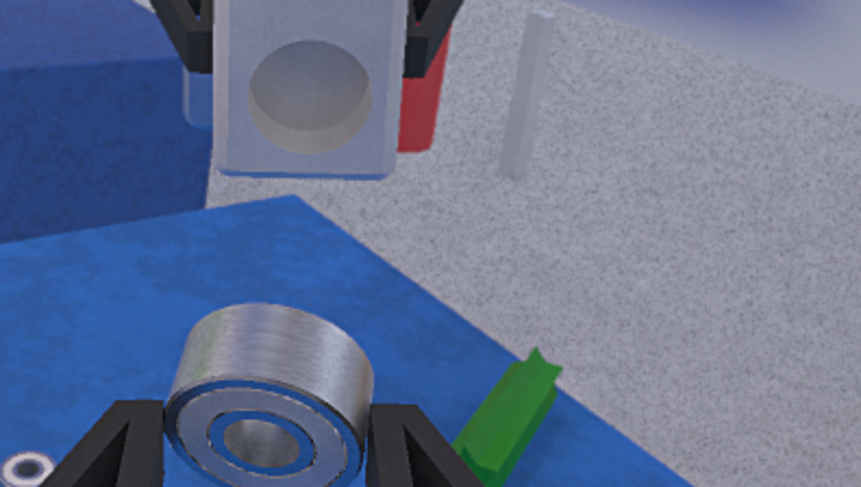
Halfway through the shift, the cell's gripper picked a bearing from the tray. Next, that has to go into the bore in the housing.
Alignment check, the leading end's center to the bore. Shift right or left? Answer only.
Right
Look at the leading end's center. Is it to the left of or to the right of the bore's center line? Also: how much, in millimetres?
4.7 mm left
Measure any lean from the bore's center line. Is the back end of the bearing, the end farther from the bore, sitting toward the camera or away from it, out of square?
Away from it
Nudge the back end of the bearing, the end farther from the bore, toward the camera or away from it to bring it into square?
Toward the camera
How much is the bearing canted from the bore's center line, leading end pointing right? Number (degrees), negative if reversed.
11
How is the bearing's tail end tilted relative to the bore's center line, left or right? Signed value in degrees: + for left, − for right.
11
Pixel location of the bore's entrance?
[310, 98]
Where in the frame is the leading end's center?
[278, 369]
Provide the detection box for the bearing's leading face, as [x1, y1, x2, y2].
[185, 303, 373, 428]
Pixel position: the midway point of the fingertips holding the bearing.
[266, 439]
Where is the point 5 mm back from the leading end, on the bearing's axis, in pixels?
[268, 413]
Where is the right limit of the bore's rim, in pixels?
[372, 96]
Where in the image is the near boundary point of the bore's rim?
[308, 40]
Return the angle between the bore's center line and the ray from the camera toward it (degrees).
25
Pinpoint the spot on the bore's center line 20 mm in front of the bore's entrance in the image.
[313, 160]
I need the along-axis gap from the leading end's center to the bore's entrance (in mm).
61.7
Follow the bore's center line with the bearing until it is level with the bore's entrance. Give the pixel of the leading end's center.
[279, 102]
